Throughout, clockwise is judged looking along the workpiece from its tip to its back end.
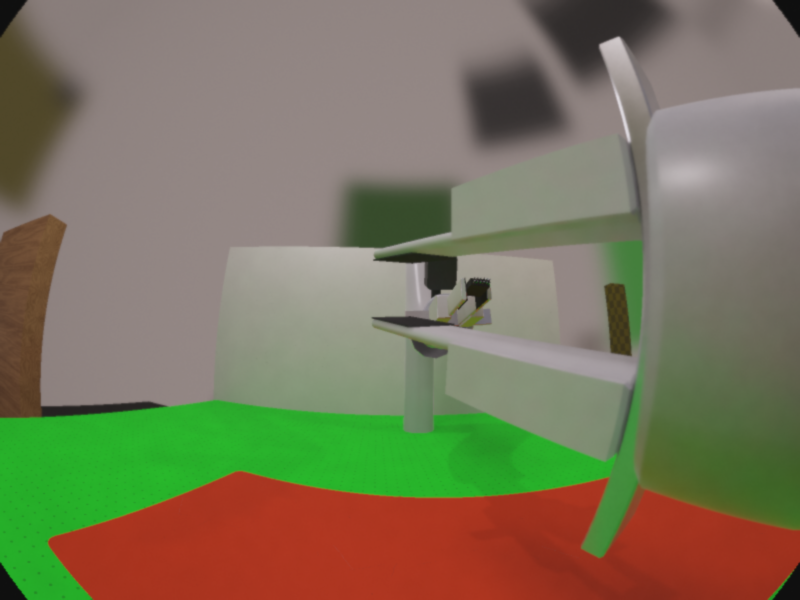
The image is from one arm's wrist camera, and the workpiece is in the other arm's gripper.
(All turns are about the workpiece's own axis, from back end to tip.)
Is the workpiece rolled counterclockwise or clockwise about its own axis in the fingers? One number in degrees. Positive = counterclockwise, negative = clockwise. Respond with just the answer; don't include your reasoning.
-6.8
